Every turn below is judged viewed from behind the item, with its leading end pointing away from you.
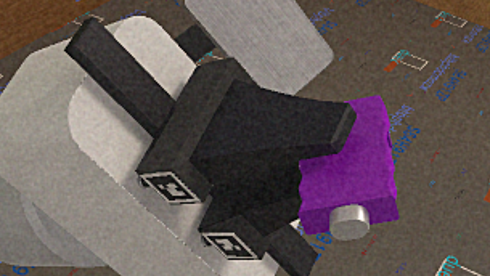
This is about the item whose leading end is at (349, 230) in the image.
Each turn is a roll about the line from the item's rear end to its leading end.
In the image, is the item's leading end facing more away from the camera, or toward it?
toward
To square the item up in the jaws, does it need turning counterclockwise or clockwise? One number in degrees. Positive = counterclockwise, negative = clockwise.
-17
